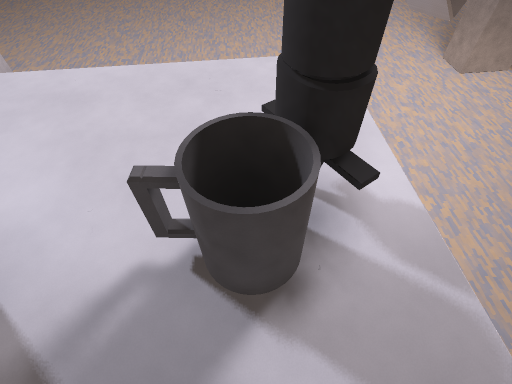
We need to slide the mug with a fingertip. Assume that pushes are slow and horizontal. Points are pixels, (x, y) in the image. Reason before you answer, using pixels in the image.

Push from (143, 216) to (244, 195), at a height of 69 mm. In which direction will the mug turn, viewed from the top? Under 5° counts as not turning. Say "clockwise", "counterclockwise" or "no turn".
Center of mass: (240, 214)
Looking along the push, its line passes 10 mm right of the center of mass.
Pushing on the right turns it counterclockwise.
Answer: counterclockwise
